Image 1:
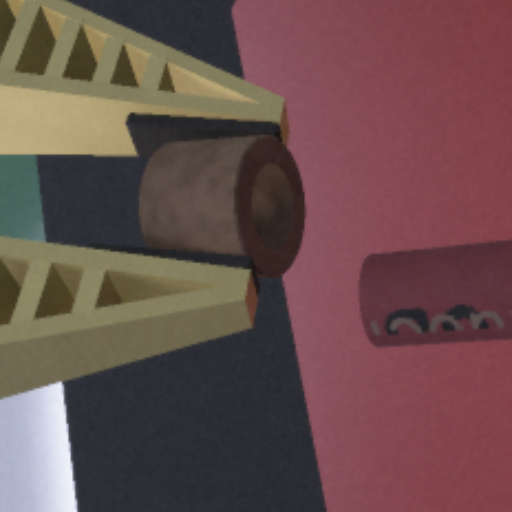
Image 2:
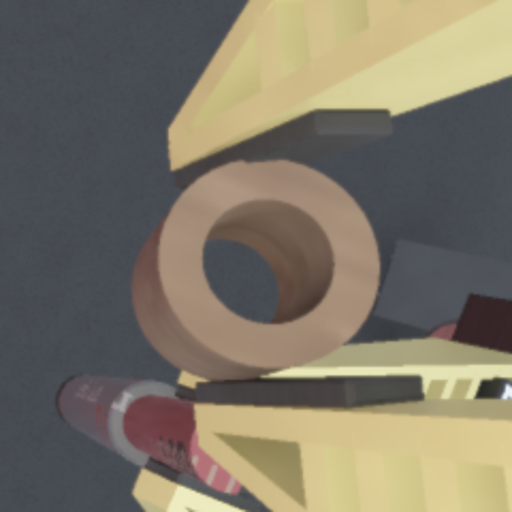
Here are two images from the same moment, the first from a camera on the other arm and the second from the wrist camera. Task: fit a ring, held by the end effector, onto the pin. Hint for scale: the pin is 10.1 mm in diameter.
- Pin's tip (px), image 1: (375, 300)
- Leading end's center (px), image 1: (273, 207)
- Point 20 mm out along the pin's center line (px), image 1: (214, 314)
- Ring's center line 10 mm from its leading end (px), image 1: (208, 209)
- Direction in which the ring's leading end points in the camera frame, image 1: [0.90, 0.01, -0.43]
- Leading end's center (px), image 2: (223, 291)
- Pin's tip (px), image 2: (233, 450)
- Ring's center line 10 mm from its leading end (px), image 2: (252, 271)
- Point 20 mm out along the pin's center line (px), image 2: (294, 470)
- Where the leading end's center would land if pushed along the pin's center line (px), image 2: (182, 303)
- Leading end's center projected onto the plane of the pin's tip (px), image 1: (402, 190)
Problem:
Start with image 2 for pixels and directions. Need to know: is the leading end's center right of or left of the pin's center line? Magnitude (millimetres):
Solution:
Left, 5.6 mm
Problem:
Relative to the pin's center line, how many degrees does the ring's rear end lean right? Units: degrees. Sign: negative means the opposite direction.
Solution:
-1
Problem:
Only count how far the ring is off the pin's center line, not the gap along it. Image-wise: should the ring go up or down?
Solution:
Down
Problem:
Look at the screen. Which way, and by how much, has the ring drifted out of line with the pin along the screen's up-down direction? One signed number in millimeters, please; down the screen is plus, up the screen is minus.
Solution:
-17.6 mm
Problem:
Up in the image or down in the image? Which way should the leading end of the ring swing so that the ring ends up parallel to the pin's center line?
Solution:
Up
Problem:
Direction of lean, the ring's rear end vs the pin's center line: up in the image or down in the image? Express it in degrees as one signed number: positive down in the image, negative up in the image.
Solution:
-6
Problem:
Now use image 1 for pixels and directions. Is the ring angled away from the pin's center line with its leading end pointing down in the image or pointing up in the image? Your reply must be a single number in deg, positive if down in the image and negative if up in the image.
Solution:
5
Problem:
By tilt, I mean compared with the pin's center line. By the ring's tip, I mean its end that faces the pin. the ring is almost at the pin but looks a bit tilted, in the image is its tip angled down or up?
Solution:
its tip is angled down.
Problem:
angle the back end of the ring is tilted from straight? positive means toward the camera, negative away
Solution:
-4°
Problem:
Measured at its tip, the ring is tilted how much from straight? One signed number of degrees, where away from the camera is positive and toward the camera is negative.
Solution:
-4°
